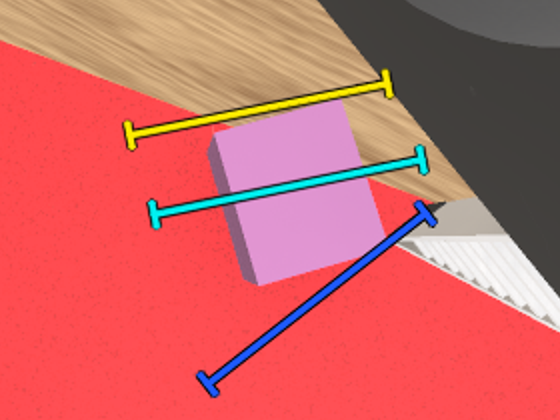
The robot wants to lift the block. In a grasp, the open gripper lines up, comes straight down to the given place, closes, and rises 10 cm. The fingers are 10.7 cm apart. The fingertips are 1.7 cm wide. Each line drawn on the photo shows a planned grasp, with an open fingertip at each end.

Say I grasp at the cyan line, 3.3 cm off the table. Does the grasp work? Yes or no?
Yes
